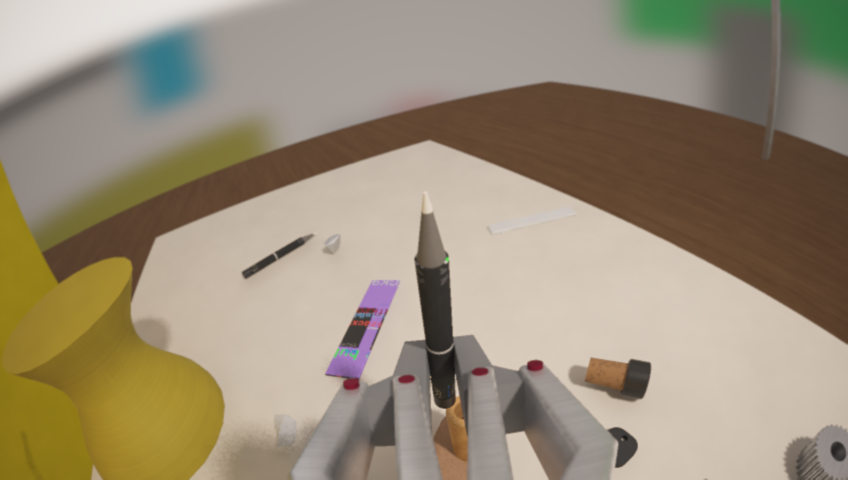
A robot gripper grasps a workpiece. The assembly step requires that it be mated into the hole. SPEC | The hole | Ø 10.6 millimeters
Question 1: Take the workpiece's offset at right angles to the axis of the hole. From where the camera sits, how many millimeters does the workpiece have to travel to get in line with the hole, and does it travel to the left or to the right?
8.2 mm, to the right
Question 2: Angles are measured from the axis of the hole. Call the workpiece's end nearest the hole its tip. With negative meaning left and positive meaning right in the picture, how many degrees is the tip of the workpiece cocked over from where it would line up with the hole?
-3.4°
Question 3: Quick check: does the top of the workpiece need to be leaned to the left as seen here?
Yes.
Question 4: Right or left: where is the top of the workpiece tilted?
right
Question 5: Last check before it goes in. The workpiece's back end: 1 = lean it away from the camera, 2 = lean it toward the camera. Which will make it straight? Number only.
1
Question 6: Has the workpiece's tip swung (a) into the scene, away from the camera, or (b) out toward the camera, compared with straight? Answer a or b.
a
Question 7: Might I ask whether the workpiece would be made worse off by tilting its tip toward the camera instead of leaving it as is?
No
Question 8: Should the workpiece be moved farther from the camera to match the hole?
Yes
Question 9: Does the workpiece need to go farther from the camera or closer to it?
Farther from the camera, by 0.9 mm.
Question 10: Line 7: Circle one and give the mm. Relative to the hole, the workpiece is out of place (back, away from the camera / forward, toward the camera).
Forward, toward the camera, 0.9 mm
